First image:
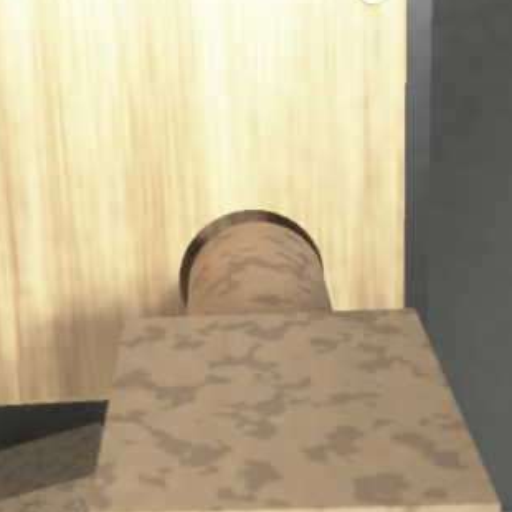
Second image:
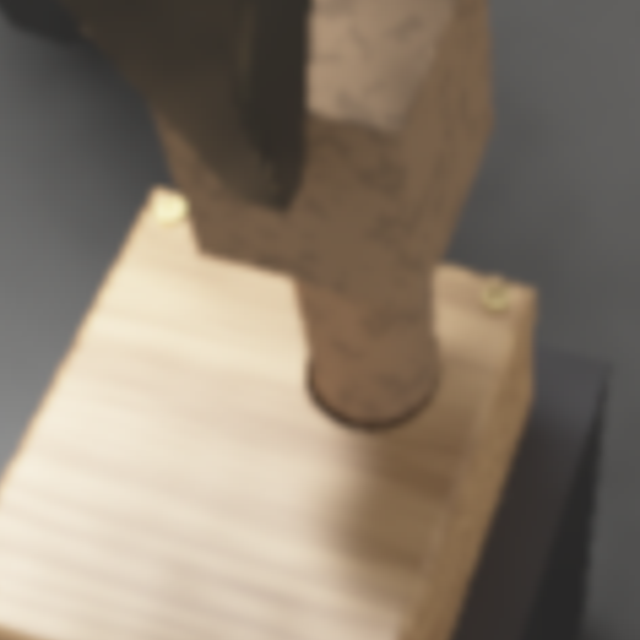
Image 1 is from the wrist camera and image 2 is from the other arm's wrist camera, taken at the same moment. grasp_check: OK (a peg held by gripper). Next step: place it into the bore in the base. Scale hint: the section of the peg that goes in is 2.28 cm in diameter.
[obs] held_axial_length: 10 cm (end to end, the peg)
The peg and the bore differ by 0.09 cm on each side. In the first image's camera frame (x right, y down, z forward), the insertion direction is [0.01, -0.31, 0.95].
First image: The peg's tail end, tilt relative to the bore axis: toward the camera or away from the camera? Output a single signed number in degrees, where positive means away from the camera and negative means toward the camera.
-1

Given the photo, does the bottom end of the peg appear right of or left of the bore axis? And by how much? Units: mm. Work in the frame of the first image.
1 mm right

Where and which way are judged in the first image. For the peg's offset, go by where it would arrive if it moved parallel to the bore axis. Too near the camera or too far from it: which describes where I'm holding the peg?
Too far from it.

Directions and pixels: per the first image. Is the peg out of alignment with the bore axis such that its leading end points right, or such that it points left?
right
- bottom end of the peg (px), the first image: (256, 286)
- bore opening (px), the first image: (251, 278)
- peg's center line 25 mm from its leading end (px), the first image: (262, 345)
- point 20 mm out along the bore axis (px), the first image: (260, 324)
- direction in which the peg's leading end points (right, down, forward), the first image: [0.05, -0.31, 0.95]
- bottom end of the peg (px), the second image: (375, 363)
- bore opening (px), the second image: (371, 371)
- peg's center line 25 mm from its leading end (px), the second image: (364, 291)
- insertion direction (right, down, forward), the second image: [-0.01, 0.57, 0.82]
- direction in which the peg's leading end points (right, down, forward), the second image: [0.01, 0.55, 0.84]
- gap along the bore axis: 2 mm
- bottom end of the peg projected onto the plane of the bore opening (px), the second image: (376, 369)
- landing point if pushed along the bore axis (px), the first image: (255, 281)

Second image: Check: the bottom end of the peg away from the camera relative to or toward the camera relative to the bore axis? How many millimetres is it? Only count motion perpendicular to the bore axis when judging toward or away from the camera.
0 mm

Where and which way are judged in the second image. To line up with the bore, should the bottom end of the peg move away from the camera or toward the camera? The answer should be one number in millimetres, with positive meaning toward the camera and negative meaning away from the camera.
0
